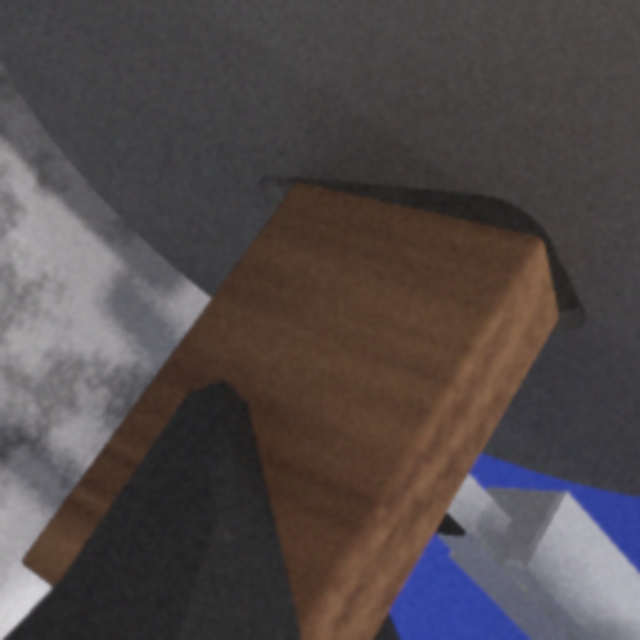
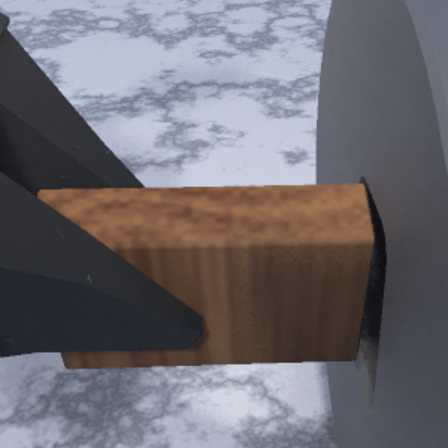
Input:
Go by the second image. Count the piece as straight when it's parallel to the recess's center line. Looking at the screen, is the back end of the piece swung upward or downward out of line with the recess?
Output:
upward

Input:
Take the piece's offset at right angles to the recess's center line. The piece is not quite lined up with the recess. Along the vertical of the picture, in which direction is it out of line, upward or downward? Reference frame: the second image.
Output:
Upward

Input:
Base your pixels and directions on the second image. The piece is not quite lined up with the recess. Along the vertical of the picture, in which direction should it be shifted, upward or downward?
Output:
Downward

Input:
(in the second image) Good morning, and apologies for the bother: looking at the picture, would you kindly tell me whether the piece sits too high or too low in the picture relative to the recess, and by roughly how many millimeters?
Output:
Too high, by 4.7 mm

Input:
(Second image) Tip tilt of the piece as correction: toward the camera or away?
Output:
As correction, the tip should be tilted 1.8° away from the camera.

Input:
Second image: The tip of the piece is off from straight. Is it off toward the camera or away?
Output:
toward
